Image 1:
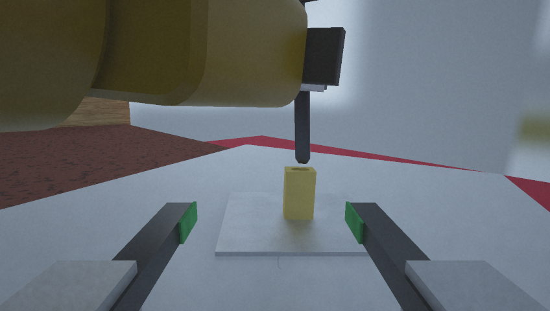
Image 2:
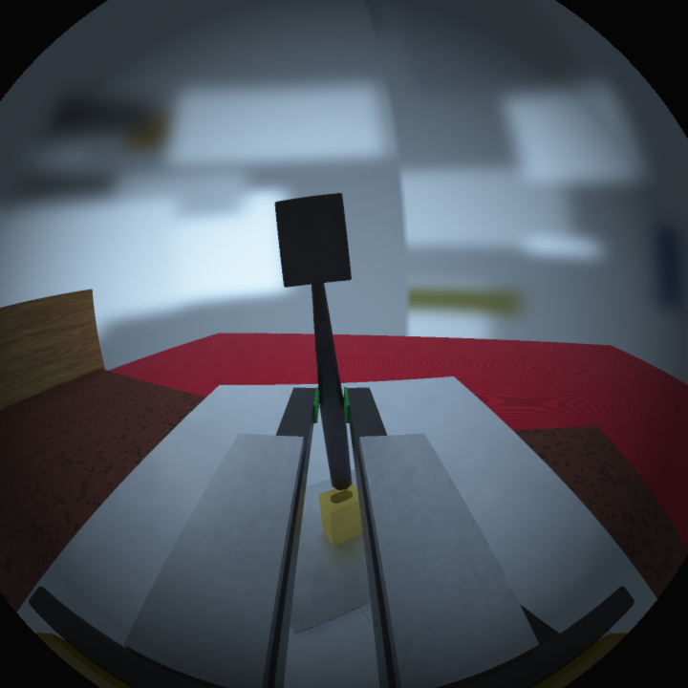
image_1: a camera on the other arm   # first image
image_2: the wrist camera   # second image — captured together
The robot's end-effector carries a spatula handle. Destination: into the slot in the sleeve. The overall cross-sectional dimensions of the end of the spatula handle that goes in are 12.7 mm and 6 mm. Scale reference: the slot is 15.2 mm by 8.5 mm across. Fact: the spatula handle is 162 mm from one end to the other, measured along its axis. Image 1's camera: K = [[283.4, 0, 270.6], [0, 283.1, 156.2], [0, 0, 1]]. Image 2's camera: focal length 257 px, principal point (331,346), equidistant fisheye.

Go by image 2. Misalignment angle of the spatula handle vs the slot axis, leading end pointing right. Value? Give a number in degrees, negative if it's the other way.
+3

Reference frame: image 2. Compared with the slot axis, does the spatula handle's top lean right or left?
left

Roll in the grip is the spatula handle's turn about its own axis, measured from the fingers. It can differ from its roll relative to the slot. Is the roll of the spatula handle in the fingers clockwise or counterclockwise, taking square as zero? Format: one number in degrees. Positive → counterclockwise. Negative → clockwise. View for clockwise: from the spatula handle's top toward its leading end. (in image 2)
-1

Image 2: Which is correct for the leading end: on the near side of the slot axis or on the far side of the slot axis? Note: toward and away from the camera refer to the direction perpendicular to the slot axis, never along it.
far side

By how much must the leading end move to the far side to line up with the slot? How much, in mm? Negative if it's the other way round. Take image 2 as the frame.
-3.6

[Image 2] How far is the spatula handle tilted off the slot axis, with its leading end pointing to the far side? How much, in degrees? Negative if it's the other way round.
+2

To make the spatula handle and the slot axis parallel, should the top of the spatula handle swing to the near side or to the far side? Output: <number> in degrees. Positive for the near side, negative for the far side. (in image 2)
-2

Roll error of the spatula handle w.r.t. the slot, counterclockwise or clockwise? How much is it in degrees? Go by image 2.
clockwise, 28 degrees

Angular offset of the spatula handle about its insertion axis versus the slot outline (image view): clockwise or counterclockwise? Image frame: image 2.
clockwise
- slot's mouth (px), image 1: (300,169)
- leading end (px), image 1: (302,163)
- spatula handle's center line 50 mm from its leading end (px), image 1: (302,101)
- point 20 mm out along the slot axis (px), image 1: (301,145)
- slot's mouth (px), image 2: (341,496)
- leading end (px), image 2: (342,487)
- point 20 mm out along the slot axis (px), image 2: (340,474)
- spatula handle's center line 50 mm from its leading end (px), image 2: (334,424)
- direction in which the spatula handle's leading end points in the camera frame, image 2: [0.11, 0.96, 0.27]
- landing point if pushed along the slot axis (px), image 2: (342,492)
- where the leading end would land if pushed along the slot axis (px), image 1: (302,168)
